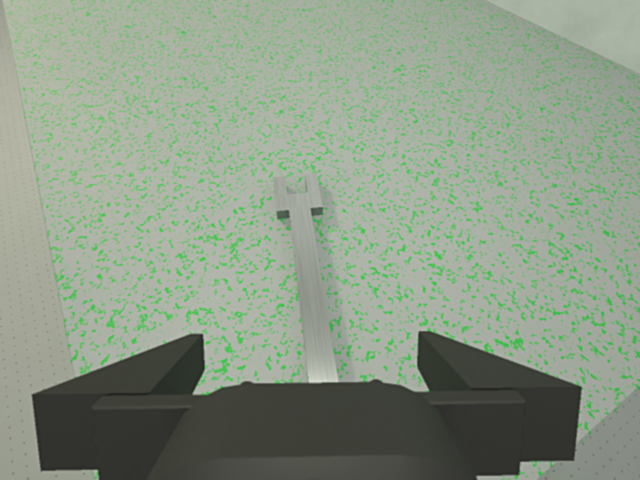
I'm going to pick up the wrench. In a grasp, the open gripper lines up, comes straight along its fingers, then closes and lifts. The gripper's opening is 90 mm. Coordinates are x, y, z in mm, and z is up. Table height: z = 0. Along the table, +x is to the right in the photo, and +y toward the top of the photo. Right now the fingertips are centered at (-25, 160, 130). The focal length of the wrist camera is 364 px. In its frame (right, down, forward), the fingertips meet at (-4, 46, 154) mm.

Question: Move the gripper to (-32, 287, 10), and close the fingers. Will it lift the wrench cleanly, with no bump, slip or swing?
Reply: Yes.

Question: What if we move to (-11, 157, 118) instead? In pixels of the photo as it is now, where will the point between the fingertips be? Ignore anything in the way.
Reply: (342, 366)

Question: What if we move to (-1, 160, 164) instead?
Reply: (378, 315)
